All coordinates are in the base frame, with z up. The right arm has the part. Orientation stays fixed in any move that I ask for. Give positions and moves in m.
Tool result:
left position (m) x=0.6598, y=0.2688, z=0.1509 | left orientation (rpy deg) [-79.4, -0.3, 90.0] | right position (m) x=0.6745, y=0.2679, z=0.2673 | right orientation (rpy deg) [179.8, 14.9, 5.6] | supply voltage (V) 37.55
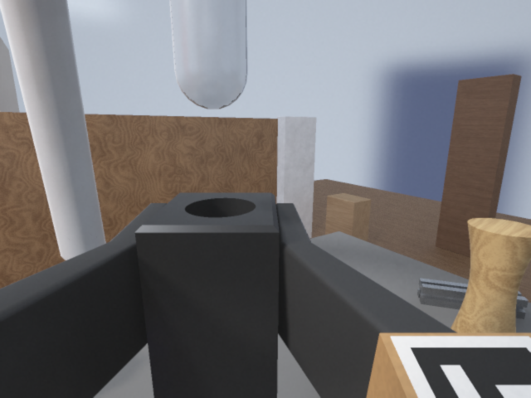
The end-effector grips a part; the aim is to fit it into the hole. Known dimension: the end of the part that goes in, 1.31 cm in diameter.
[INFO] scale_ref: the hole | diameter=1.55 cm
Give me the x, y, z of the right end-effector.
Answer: x=0.6745, y=0.2679, z=0.2673
